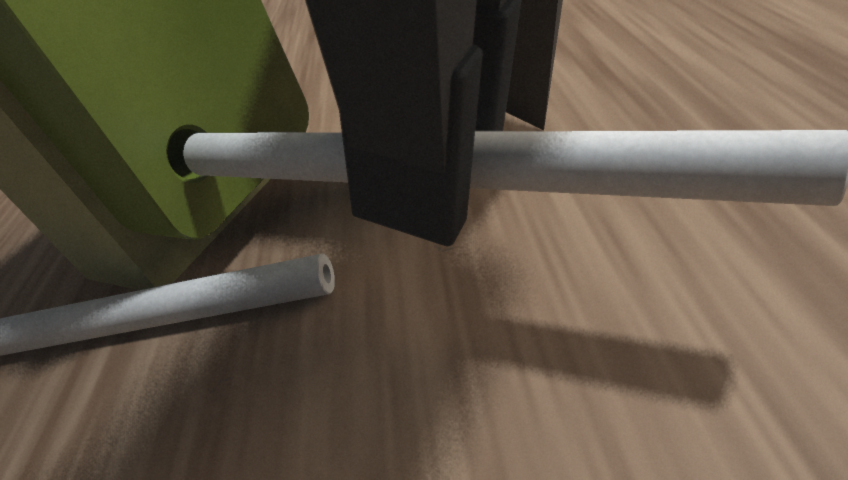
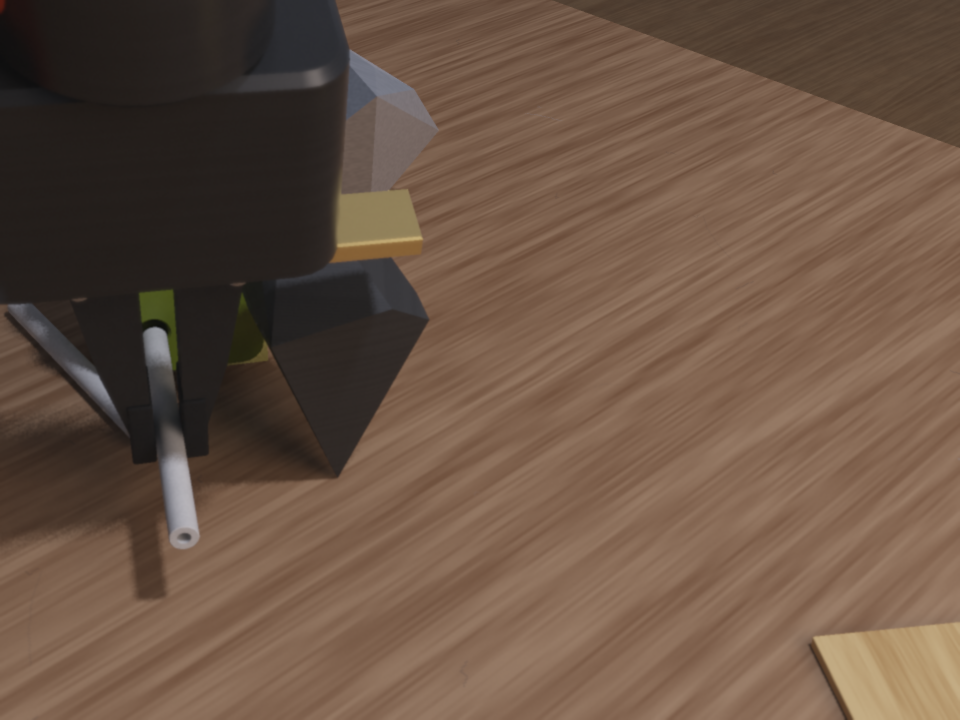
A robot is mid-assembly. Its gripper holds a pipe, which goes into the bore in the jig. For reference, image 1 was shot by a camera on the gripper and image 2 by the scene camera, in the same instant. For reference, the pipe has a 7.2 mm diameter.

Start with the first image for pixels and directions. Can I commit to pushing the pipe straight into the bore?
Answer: Yes. It's lined up and straight, so push it straight in.
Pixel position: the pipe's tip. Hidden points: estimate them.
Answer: [201, 154]
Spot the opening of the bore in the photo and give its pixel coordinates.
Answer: [192, 154]
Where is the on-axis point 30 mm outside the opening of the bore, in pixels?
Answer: [329, 157]
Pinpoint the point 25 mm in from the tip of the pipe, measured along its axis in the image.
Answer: [315, 156]
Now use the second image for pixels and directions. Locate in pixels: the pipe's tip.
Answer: [154, 338]
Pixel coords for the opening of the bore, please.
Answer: [153, 333]
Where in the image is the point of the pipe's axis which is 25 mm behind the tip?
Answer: [161, 386]
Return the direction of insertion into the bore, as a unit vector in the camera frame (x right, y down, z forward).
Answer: [-0.27, -0.55, 0.79]
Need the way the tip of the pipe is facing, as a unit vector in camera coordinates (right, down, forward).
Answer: [-0.27, -0.55, 0.79]
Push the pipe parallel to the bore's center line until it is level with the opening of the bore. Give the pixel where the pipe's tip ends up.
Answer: [153, 333]
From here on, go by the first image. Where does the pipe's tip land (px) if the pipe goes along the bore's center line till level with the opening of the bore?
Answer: [191, 154]
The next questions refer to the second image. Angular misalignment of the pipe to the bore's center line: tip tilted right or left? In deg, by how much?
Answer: 0 degrees
